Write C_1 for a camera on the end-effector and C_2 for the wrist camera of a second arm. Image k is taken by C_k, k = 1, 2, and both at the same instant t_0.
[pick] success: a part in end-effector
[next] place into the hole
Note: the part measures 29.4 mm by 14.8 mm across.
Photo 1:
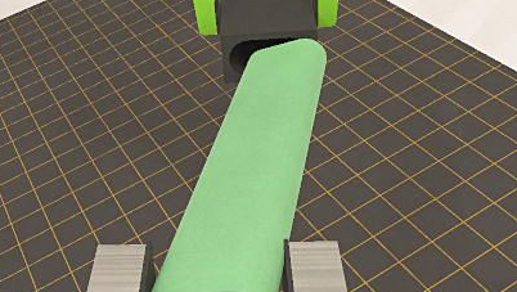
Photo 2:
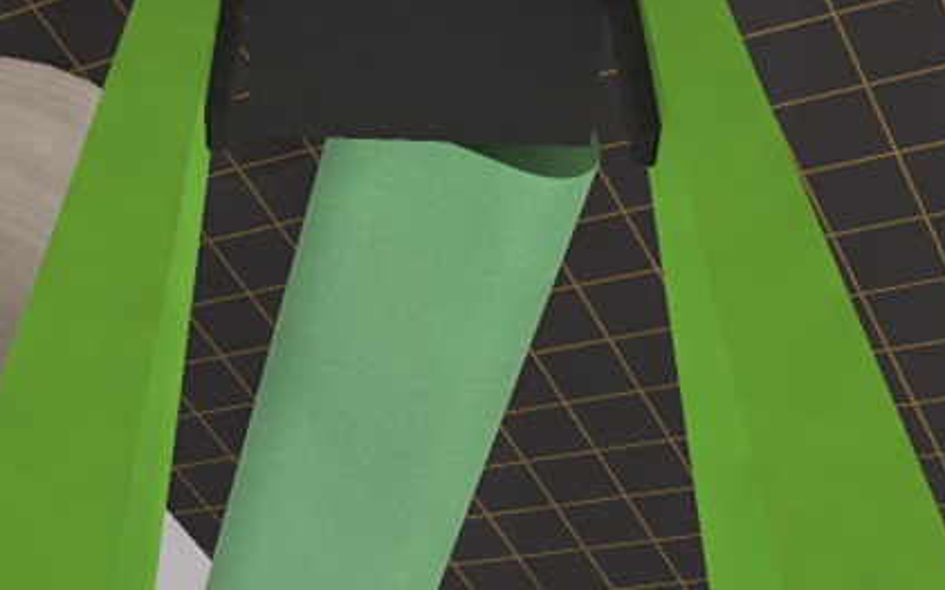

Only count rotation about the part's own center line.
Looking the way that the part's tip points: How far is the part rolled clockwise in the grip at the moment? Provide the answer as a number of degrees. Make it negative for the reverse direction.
-20

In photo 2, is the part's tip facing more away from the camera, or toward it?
Toward

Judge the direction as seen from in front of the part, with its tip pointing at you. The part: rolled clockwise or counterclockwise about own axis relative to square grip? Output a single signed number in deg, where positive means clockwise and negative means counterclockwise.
20

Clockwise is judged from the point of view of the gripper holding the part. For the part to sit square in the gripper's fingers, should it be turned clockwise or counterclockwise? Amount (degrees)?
20° clockwise

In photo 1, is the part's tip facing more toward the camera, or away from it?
Away
